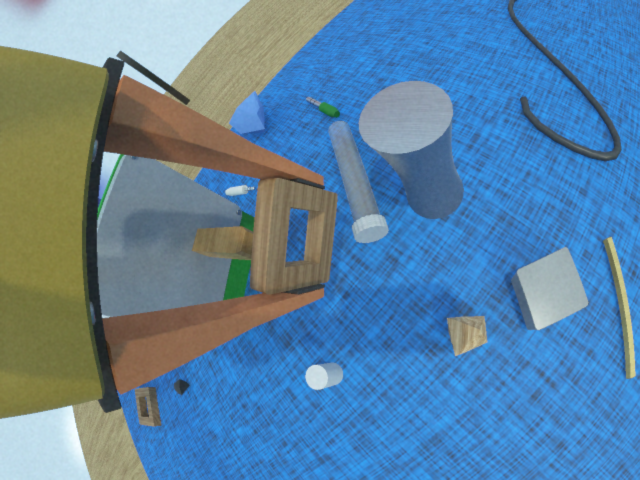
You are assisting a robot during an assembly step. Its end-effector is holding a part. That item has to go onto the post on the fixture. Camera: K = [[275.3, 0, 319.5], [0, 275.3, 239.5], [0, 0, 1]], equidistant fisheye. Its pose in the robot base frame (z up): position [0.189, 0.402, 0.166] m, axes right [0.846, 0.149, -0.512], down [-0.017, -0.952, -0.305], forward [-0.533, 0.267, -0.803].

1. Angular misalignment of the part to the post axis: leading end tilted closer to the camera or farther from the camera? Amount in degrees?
2° farther
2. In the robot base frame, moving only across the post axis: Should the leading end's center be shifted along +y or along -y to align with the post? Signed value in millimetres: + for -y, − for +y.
4.9
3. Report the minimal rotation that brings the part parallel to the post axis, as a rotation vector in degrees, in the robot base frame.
[0, 0, 7]
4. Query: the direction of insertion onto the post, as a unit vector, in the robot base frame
[-1.00, 0.02, 0.00]
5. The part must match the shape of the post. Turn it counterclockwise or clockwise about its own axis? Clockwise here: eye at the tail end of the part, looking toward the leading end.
clockwise
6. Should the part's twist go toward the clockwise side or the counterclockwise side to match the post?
clockwise
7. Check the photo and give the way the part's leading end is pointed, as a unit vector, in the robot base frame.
[-0.99, 0.14, 0.00]
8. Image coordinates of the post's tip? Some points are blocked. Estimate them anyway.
[250, 243]
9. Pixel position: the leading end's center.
[289, 235]
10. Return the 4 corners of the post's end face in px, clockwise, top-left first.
[245, 230], [259, 237], [255, 256], [240, 250]
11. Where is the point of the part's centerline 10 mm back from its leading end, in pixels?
[304, 237]
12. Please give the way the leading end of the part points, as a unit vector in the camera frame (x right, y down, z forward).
[-0.82, -0.12, 0.57]
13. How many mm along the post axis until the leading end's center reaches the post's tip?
28.3 mm
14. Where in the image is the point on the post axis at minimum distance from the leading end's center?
[288, 244]
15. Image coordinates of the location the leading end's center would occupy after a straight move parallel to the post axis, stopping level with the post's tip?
[252, 235]
